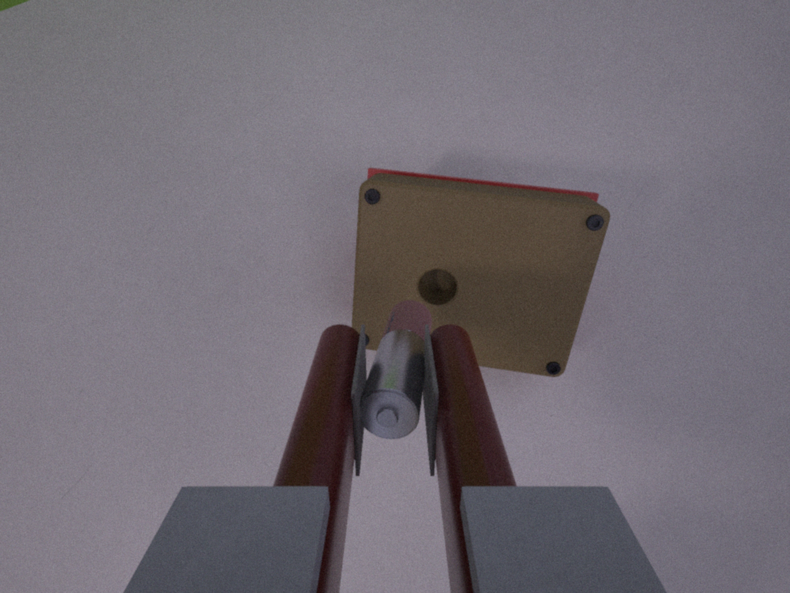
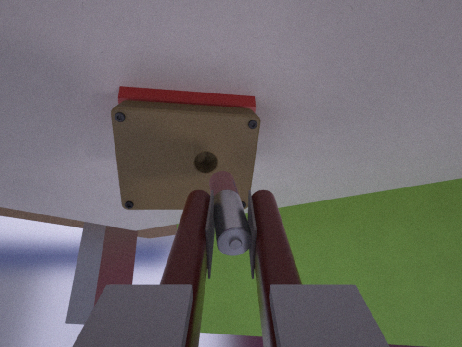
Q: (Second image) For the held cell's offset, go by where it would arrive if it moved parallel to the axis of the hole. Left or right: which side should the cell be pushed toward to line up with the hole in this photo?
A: left

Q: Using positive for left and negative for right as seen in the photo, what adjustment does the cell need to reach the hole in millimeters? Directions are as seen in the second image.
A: +7.7 mm
